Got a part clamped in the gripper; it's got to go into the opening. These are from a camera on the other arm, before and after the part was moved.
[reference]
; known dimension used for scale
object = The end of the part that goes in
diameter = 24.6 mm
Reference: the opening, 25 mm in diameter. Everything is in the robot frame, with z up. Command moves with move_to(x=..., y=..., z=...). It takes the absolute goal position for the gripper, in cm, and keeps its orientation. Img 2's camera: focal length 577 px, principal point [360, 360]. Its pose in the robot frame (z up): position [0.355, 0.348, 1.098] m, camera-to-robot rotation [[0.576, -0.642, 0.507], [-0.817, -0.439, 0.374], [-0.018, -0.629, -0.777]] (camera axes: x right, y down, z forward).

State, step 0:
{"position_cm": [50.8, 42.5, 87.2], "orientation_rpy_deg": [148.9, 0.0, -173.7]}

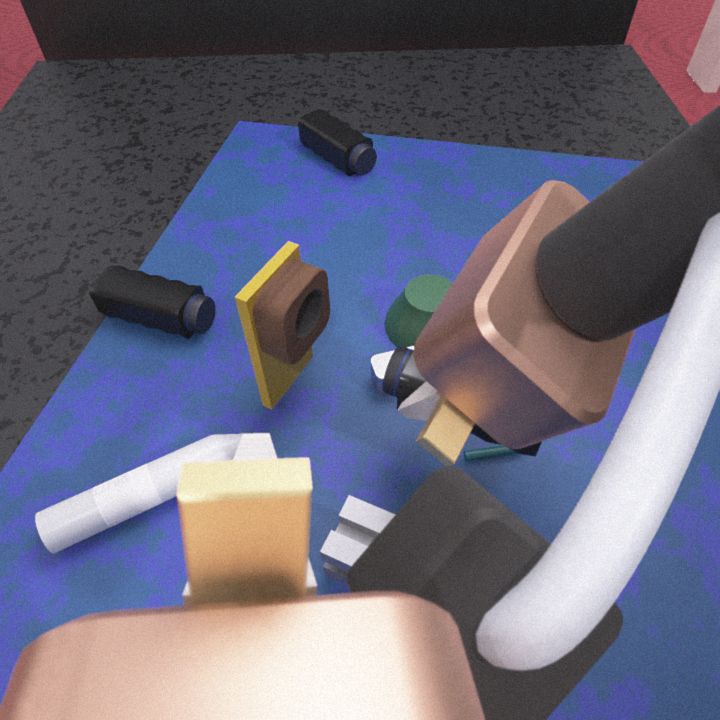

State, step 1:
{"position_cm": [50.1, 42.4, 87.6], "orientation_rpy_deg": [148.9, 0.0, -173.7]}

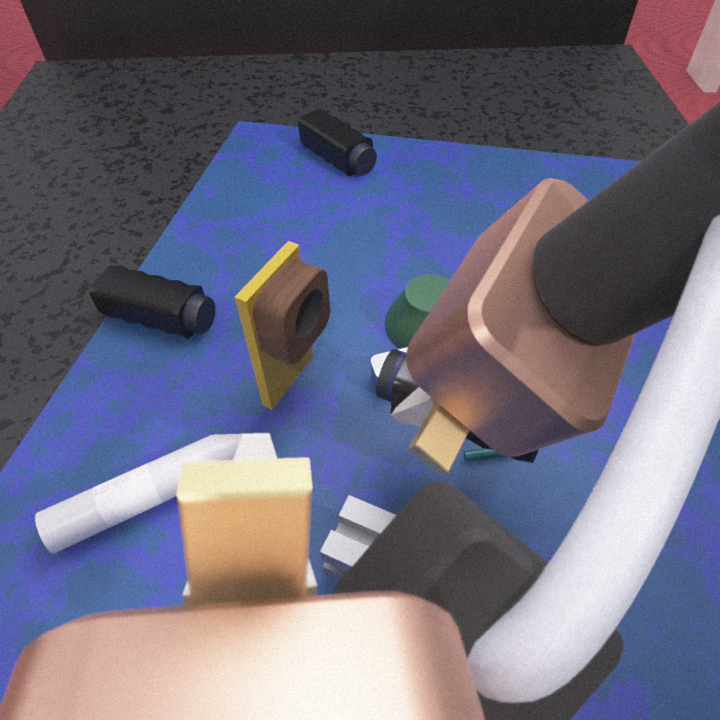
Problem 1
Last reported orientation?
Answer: [148.9, 0.0, -173.7]
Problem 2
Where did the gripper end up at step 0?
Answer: [50.8, 42.5, 87.2]
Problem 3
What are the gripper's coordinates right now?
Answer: [50.1, 42.4, 87.6]
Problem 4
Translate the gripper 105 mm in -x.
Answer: move_to(x=39.6, y=42.4, z=87.6)
